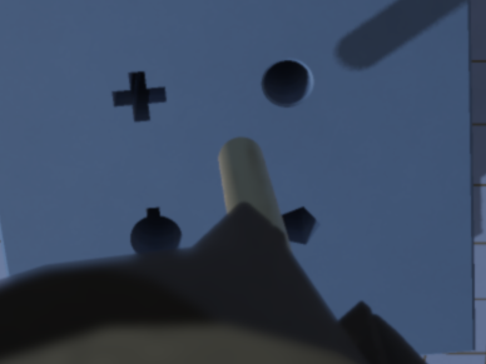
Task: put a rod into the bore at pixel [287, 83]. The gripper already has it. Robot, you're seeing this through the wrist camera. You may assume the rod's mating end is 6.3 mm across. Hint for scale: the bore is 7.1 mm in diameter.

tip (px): (240, 157)
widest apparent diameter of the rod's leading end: 44 px
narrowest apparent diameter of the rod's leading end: 42 px
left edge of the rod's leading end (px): (219, 162)
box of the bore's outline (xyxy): [264, 60, 311, 105]
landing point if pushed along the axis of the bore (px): (236, 128)
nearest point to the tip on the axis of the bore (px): (295, 109)
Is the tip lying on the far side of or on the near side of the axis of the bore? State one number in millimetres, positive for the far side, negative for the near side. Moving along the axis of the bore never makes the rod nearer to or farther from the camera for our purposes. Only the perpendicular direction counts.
5.6
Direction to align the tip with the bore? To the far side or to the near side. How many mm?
near side, 5.6 mm
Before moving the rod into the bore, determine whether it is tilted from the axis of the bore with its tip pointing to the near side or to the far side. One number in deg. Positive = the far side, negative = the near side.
6
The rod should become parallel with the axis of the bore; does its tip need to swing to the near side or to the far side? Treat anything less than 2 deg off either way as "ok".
near side
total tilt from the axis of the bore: 6 deg
